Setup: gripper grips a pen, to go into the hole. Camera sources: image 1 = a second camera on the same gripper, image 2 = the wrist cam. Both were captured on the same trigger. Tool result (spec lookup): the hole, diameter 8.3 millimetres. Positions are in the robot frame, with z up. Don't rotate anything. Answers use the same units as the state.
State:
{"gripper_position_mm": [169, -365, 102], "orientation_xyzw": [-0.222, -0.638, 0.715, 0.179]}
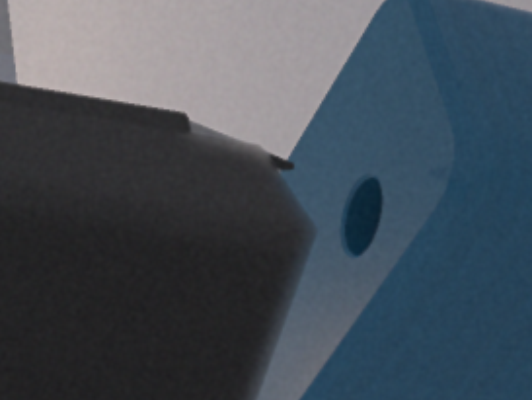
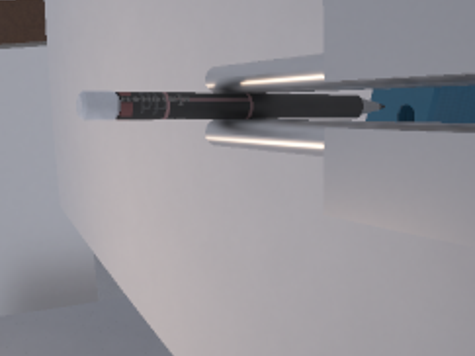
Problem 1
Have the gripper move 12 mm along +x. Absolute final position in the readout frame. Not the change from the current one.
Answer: [181, -365, 102]
